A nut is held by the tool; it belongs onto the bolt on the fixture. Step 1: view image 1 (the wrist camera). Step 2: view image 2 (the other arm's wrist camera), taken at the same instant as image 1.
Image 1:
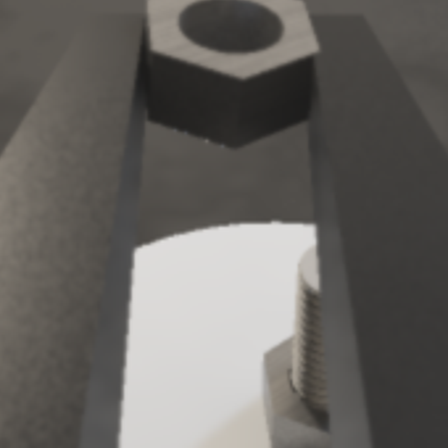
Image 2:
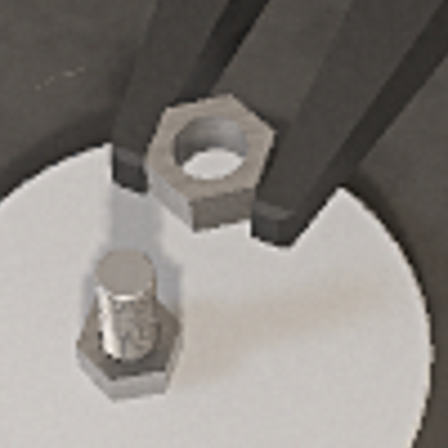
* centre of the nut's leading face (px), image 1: (224, 94)
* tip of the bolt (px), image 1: (338, 267)
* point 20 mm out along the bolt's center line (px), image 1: (349, 141)
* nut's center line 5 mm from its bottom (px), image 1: (228, 54)
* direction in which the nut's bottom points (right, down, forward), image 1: [-0.10, 0.85, 0.51]
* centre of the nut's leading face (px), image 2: (214, 180)
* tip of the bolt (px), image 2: (124, 272)
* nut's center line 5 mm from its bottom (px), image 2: (211, 160)
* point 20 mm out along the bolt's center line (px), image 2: (119, 202)
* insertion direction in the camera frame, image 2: [0.00, 0.48, 0.88]
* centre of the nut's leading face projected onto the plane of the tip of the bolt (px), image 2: (212, 285)
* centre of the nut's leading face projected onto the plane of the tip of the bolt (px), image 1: (223, 291)

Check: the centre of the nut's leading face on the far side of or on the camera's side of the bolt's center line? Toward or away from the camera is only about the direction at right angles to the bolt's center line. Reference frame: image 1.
camera's side

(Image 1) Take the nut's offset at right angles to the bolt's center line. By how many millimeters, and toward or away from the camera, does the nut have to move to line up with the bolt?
4.6 mm away from the camera.

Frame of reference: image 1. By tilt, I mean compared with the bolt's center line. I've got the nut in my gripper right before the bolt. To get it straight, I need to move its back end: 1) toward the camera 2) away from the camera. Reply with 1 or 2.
1

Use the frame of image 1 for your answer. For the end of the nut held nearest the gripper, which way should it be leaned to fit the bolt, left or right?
left

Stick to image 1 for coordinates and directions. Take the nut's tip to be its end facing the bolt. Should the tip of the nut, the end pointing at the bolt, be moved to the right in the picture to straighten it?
Yes

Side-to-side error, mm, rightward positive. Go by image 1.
-13.5 mm
